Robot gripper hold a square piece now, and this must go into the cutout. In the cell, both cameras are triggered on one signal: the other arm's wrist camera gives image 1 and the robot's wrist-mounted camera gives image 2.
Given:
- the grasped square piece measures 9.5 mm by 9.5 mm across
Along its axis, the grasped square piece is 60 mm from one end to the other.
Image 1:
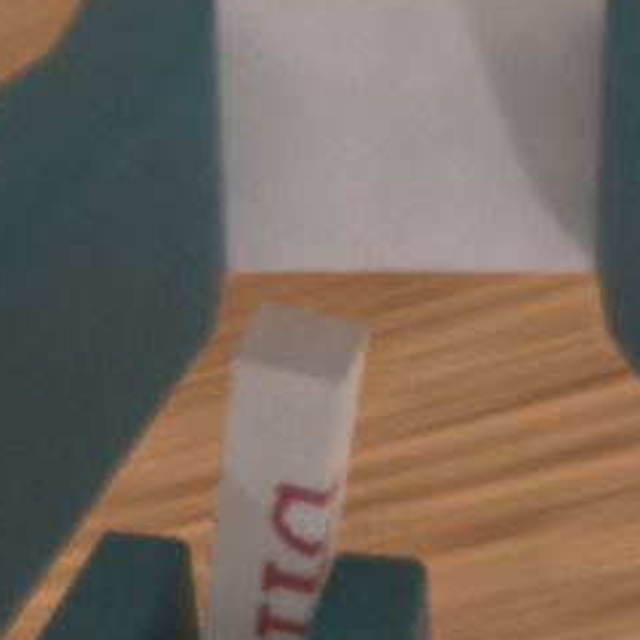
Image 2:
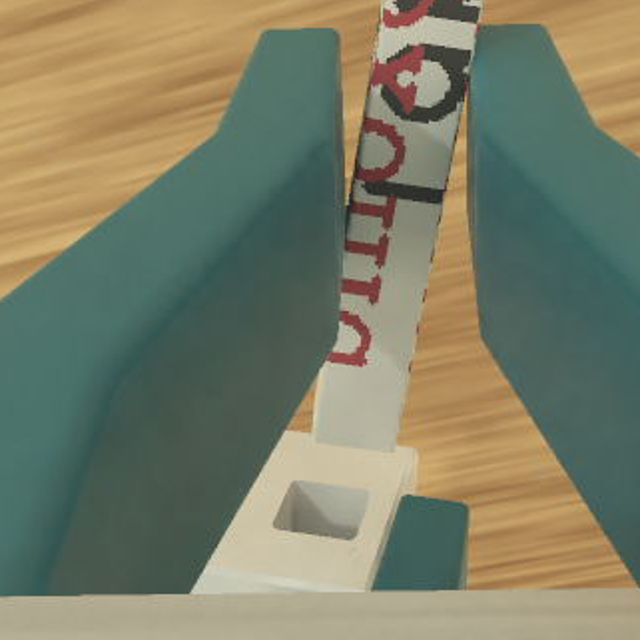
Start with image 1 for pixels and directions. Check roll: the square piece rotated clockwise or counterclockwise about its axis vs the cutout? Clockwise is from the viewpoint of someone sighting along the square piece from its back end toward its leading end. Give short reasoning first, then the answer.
Across its leading end, its midline runs from (247, 329) to (357, 354)
Matched to the cutout, that would run from (245, 335) to (359, 348)
So it's rolled about 11° counterclockwise
Final answer: Counterclockwise
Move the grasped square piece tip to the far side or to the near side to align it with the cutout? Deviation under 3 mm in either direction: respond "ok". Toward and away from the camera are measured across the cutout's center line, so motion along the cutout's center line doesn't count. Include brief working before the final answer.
Image 1: leading end at (302, 341), cutout at (348, 184)
Image 2: leading end at (354, 423), cutout at (322, 509)
Let g be the gap along the axis, d the offset away from image 1's camera, and s the offset to the right in image 1
s ≈ -4.1 mm
In image 1 it looks 12.9 mm out along the axis: 0.88 g - 0.48 d - 0.01 s = 12.9
In image 2 it looks 9.6 mm out along the axis: 0.81 g + 0.57 d + 0.16 s = 9.6
Solving: g = 13.8 mm, d = -1.6 mm
Final answer: ok
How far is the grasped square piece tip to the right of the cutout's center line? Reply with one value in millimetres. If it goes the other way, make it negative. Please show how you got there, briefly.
Leading end at (302, 341), cutout at (348, 184)
Gap along the axis ≈ 13.8 mm
Pushed straight in, it lands at (298, 195)
Its miss has a component of 50.7 px left
Scale that way ≈ 12.5 px/mm
Offset = 50.7 / 12.5 = 4.1 mm
Final answer: -4.1
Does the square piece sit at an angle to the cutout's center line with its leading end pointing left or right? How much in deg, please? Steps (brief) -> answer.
Leading end at (302, 341)
30 mm back along its center line: (263, 627)
If it were straight, that would be at (309, 629)
The difference has a component of 46.3 px left
At about 11.32 px/mm, that's 46.3 / 11.32 = 4.1 mm
Its back end leans asin(4.1 / 30) = 8° that way, so its leading end points right
Final answer: 8° right
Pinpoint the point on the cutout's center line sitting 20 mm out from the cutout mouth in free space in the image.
(351, 393)
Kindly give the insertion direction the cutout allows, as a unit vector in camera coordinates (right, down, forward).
[0.00, -0.91, -0.42]
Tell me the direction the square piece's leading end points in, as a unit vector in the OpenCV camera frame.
[0.14, -0.90, -0.41]
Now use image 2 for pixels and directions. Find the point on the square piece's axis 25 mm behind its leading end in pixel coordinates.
(389, 232)
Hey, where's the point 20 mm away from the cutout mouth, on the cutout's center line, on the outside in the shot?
(324, 364)
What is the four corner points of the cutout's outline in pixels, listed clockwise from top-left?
(292, 479), (373, 490), (354, 541), (270, 528)
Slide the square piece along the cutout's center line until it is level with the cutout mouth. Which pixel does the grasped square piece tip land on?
(351, 522)
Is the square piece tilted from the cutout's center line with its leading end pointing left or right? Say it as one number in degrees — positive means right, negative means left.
-8
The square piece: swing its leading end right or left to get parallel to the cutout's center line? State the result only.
Right
